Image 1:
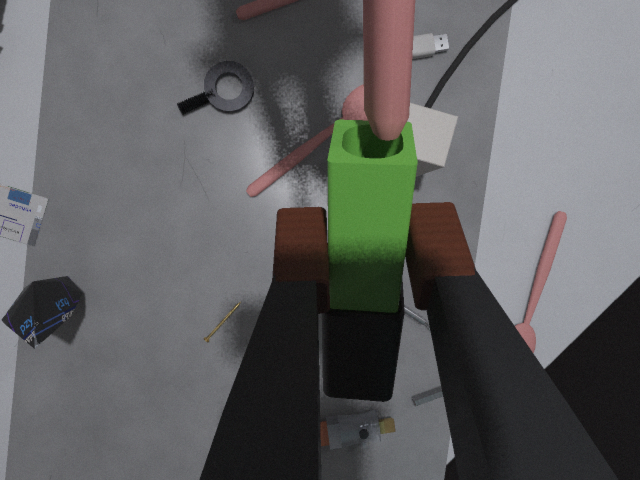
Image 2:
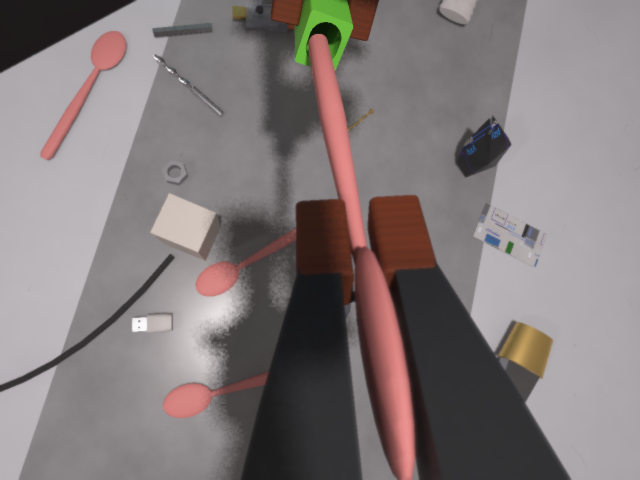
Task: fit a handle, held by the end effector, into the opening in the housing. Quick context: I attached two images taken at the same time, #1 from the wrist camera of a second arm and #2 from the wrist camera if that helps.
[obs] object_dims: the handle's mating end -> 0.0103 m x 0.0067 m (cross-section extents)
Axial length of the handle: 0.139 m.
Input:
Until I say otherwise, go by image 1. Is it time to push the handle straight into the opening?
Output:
Not yet. Swing the handle's tail end 3° right, pivoting on its leading end. Roll it 22° clockwise, as seen from its tail end. Shift the handle 0.23 cm left. Then push it straight in.
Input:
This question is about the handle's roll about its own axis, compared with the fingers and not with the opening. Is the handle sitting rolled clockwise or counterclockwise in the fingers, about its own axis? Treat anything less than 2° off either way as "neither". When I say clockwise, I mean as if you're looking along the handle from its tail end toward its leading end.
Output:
neither
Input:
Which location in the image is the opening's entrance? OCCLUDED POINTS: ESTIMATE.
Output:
(372, 140)
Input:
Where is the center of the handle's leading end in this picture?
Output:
(385, 133)
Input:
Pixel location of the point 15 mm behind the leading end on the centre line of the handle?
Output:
(387, 48)
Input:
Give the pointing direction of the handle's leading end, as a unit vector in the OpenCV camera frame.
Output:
[0.07, 0.80, 0.60]
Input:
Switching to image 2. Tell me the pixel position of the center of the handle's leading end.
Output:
(317, 43)
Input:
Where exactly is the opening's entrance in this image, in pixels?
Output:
(323, 43)
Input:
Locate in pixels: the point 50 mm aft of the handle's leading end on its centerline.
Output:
(334, 126)
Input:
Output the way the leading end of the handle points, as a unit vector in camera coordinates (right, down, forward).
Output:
[-0.10, -0.75, 0.65]
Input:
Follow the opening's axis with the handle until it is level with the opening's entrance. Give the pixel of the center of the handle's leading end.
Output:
(317, 41)
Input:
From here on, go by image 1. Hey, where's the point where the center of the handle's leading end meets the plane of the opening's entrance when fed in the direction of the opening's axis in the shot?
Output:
(385, 140)
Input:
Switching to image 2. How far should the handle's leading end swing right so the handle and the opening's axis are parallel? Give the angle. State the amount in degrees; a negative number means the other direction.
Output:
3
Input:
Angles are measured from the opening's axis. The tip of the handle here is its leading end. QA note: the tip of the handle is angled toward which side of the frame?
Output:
Left
